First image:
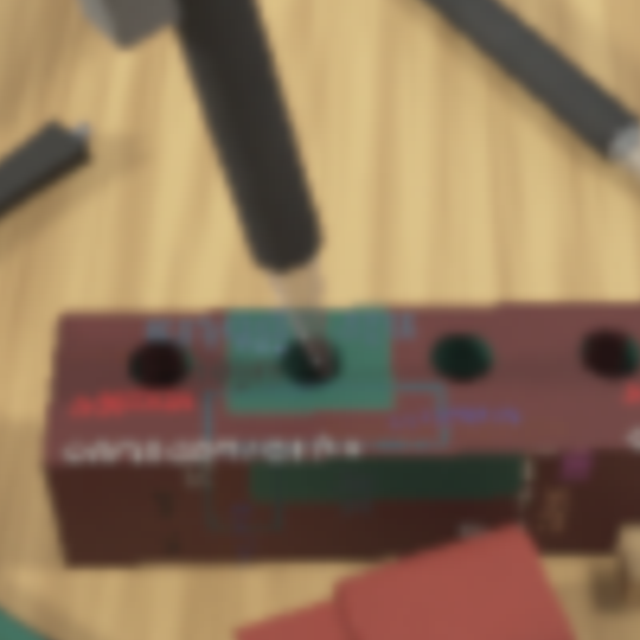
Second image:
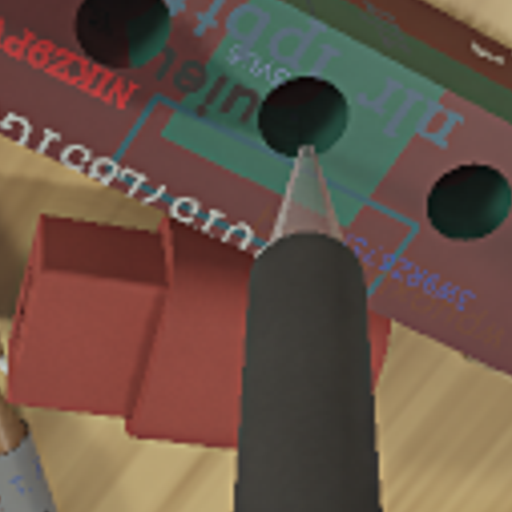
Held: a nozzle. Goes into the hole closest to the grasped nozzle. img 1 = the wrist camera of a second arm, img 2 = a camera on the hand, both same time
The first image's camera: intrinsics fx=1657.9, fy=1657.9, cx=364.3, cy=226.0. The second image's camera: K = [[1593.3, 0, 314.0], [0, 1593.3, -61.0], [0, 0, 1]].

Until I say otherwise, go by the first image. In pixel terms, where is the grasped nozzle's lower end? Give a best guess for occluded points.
[324, 369]
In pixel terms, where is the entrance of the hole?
[311, 360]
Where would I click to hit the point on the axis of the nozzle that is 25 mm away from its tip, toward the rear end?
[296, 276]
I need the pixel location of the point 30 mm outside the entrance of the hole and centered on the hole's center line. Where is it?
[308, 245]
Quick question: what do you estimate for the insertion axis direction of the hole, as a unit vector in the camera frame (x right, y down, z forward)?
[-0.01, 0.67, 0.74]
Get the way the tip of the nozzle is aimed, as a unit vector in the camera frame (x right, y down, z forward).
[0.16, 0.65, 0.74]
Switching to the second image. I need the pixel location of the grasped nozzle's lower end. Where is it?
[306, 151]
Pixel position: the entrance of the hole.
[303, 117]
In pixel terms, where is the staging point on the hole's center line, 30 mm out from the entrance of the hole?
[344, 249]
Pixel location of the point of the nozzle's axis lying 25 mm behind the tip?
[307, 247]
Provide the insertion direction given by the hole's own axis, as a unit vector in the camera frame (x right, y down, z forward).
[-0.15, -0.37, 0.92]
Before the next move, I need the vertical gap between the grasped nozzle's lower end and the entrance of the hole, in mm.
1.6
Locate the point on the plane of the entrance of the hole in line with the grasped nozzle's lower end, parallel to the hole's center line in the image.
[305, 145]
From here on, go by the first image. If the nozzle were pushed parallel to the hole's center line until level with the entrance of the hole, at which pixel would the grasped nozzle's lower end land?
[325, 375]
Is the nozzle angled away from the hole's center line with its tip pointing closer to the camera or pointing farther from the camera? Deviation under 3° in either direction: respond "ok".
ok
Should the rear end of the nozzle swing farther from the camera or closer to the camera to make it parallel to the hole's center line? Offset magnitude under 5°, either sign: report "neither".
neither
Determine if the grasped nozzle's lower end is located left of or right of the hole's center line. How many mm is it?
2.3 mm right
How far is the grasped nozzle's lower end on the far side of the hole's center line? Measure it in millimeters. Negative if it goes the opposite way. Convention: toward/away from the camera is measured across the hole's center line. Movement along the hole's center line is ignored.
-3.2
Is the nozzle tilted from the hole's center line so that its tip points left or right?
right
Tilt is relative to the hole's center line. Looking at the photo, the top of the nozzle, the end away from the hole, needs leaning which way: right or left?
right
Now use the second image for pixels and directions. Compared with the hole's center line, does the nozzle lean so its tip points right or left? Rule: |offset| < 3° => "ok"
right
